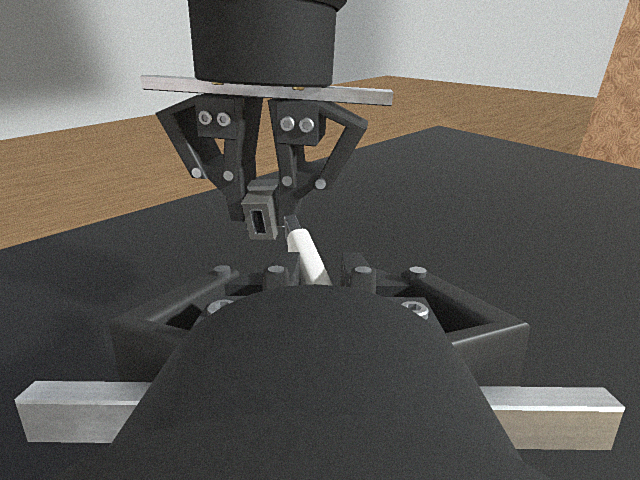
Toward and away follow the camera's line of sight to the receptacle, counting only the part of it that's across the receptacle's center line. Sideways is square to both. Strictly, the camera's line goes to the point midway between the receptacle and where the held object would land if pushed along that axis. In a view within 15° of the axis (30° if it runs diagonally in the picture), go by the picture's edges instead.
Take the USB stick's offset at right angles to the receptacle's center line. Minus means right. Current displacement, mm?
-13 mm
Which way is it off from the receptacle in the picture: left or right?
Right
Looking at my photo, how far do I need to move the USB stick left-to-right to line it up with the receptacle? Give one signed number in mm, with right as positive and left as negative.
-13 mm
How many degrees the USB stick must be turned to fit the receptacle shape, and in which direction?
6° counterclockwise
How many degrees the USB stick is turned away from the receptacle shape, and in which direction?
6° clockwise
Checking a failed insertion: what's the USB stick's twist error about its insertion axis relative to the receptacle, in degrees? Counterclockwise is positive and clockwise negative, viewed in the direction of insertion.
-6°
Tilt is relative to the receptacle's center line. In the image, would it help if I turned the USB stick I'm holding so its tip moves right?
Yes
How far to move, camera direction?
16 mm away from the camera.
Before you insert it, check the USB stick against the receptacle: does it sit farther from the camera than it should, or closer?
Closer
